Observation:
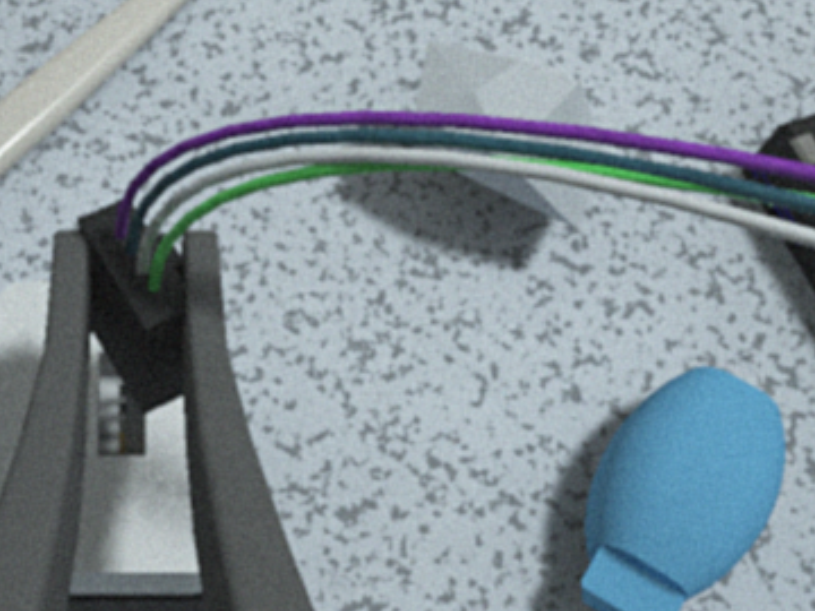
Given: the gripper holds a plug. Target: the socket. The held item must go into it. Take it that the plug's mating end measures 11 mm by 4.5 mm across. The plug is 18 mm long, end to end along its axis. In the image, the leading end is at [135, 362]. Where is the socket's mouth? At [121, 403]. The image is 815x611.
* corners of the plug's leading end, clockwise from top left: [89, 328], [129, 309], [183, 397], [142, 417]
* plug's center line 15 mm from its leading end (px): [136, 281]
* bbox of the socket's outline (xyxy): [96, 352, 146, 455]
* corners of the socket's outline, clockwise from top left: [98, 352], [145, 352], [146, 455], [96, 455]
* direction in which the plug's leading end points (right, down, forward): [0.00, 0.50, 0.86]
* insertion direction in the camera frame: [0.00, 0.41, 0.91]
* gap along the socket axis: 11.3 mm
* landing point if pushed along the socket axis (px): [135, 402]
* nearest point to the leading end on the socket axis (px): [120, 362]
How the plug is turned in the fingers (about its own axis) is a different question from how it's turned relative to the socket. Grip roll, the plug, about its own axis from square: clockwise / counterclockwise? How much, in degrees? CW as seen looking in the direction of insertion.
counterclockwise, 28 degrees
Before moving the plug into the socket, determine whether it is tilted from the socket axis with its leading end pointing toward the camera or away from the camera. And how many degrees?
toward, 6 degrees
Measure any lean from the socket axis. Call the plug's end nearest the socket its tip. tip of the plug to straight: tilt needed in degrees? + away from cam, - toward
+6°
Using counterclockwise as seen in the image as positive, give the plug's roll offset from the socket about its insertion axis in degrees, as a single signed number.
28
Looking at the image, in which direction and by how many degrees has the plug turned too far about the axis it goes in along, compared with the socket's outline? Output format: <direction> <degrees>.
counterclockwise 28
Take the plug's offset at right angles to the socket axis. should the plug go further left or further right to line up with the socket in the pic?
further left
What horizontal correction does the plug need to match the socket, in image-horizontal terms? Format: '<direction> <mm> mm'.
left 1.4 mm
